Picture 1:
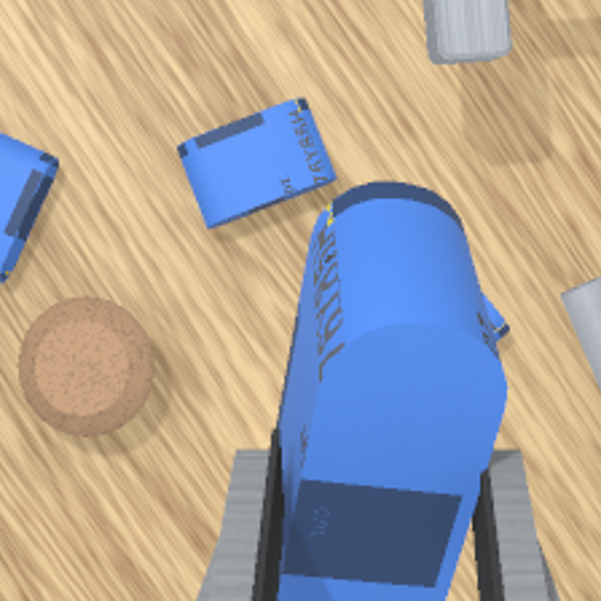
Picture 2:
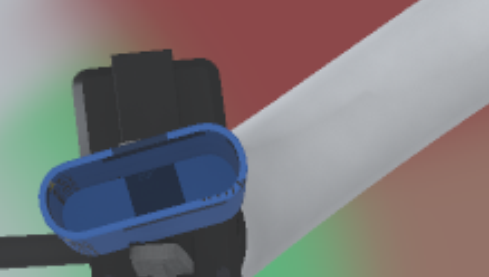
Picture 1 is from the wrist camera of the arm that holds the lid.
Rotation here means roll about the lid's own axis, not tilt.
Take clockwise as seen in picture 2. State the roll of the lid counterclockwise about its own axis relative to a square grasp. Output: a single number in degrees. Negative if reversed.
11
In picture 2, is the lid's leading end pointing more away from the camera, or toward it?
toward
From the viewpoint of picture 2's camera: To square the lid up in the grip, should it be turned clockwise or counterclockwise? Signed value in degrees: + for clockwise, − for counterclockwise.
11
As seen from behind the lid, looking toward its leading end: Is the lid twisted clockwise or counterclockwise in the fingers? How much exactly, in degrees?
clockwise, 11°
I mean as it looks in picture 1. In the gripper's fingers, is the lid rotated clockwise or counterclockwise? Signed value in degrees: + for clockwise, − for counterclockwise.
11
